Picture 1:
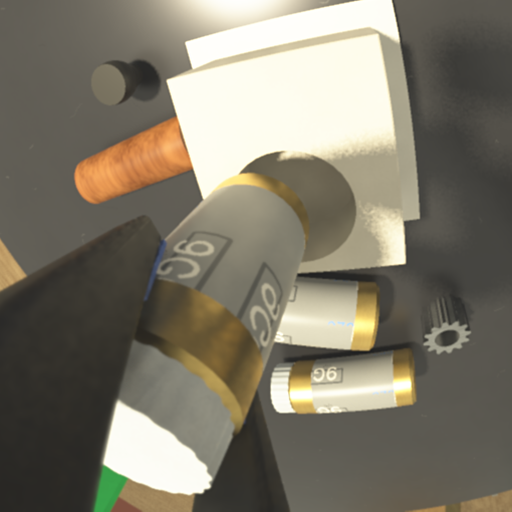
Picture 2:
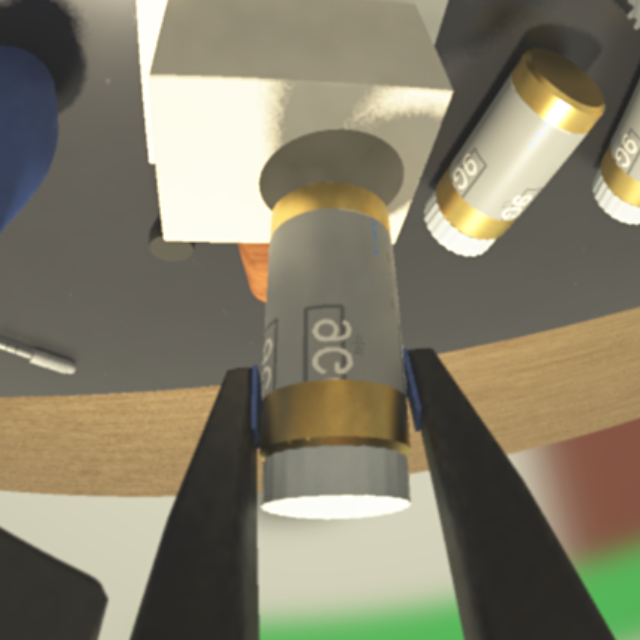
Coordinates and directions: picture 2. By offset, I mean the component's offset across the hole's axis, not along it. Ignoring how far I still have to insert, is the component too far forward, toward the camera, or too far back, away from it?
It's too far back.
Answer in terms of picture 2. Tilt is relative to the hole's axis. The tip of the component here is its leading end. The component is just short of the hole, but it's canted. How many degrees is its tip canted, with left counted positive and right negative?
-5°
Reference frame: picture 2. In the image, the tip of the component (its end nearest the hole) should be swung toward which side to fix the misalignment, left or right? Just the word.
left
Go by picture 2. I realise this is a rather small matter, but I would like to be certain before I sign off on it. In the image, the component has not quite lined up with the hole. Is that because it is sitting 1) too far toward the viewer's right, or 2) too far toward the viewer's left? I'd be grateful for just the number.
2
